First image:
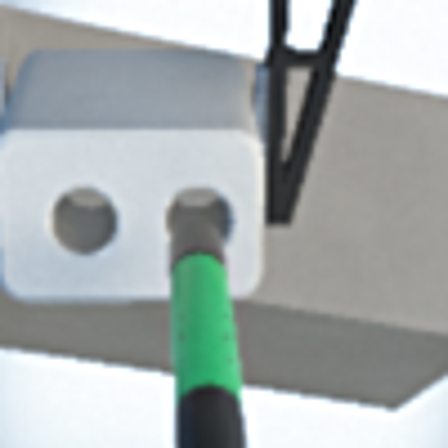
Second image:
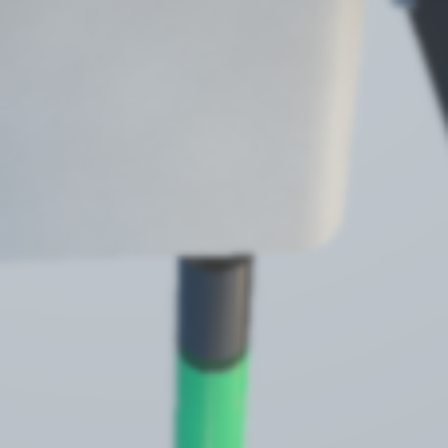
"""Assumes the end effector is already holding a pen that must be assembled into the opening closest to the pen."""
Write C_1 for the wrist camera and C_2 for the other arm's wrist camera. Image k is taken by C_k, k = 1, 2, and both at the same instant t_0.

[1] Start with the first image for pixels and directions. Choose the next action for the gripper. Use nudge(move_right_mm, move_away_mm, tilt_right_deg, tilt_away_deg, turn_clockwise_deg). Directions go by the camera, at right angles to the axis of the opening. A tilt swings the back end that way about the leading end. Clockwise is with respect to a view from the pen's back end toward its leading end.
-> nudge(0.6, 0.1, 0, 0, 0)
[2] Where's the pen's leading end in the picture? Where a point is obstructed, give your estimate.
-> [196, 245]
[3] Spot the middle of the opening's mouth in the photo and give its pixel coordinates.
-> [198, 222]
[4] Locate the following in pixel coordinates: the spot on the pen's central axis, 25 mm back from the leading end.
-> [200, 307]
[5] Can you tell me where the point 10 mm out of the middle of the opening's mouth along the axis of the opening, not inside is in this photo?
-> [200, 244]
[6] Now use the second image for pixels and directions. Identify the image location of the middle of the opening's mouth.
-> [226, 149]
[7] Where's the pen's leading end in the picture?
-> [216, 232]
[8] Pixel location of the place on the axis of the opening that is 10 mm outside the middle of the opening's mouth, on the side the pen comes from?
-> [222, 226]
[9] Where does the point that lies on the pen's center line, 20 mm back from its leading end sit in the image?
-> [211, 368]
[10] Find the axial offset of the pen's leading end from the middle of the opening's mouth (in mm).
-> 10.8
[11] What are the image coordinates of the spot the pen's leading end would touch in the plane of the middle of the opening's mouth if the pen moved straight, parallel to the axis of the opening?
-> [219, 149]
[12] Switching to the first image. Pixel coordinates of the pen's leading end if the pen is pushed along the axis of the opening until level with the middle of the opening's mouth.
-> [194, 222]
